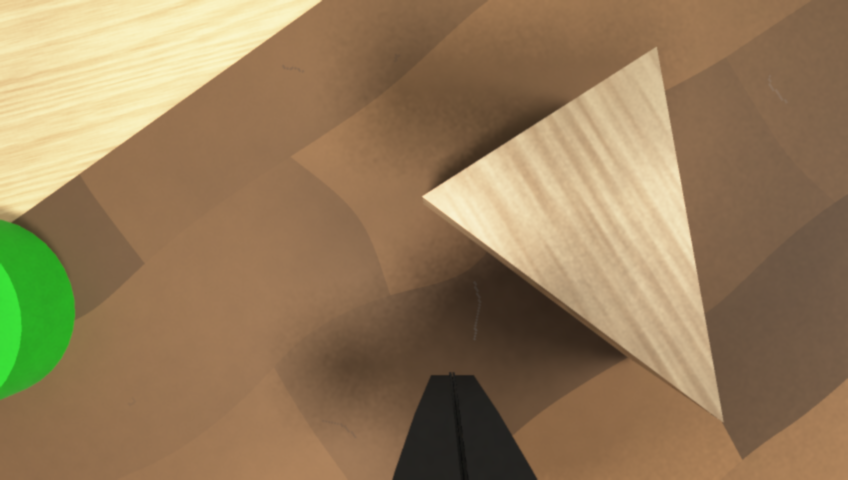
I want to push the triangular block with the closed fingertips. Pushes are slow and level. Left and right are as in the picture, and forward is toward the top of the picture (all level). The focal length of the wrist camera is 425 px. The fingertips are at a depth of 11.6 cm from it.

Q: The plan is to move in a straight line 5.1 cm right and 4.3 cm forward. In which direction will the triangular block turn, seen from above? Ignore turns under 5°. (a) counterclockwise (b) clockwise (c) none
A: a

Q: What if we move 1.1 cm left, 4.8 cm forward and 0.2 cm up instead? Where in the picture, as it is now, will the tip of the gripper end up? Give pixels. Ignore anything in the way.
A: [410, 211]

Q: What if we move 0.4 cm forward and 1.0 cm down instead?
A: [449, 362]

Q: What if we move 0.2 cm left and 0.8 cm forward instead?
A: [445, 360]
